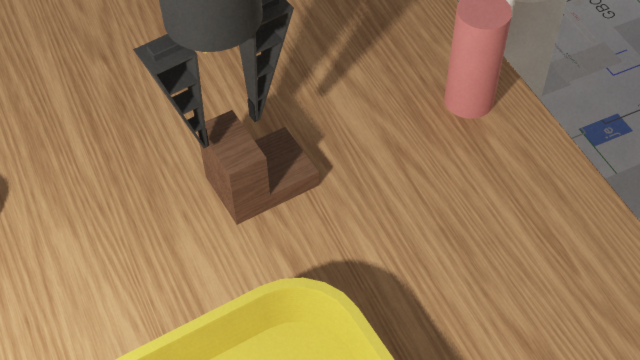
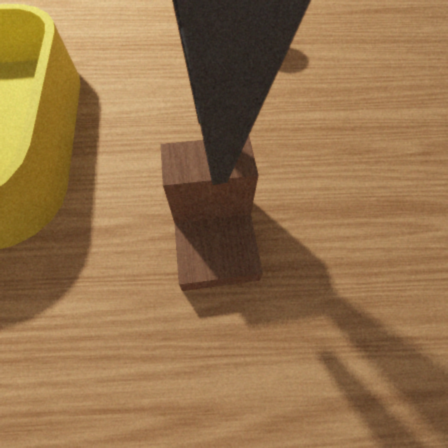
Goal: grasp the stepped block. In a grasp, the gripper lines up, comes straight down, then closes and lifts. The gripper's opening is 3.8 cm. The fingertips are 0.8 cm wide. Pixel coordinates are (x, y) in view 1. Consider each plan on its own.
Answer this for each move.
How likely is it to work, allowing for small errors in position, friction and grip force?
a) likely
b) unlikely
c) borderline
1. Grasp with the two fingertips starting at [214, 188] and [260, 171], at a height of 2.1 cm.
a
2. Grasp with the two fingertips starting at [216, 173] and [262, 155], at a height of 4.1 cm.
c
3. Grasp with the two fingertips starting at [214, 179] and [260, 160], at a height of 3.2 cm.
a
